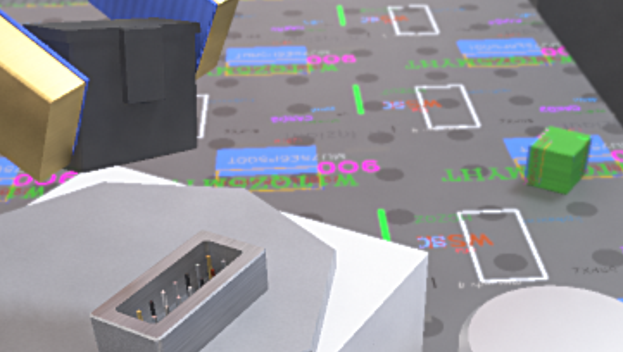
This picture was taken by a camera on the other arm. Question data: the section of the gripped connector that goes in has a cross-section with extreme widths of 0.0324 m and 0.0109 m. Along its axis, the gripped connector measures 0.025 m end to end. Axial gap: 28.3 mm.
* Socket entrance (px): [181, 279]
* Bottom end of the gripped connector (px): [125, 156]
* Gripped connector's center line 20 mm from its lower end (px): [118, 50]
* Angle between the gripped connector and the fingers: 59.6°
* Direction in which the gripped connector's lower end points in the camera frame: [-0.05, 0.88, 0.47]
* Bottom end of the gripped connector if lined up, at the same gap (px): [163, 160]
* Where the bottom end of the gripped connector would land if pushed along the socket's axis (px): [147, 274]
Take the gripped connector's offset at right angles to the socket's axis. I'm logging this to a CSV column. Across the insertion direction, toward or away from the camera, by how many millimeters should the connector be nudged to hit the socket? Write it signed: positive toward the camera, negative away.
3.8
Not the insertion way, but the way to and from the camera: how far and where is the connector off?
3.8 mm too far from the camera
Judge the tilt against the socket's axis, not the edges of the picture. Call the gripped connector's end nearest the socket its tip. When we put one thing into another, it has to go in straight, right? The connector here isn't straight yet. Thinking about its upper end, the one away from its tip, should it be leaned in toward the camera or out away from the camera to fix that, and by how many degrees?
In toward the camera, 11.8 degrees.
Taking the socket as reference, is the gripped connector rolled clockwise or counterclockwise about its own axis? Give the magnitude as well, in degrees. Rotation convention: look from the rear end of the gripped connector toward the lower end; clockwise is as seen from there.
Clockwise, 4.6°
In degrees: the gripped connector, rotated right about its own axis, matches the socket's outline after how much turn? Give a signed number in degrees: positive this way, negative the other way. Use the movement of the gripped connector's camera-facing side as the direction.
+4.6
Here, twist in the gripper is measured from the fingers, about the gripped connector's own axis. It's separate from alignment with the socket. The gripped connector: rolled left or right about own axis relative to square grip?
Left
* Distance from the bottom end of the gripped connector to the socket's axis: 8.2 mm
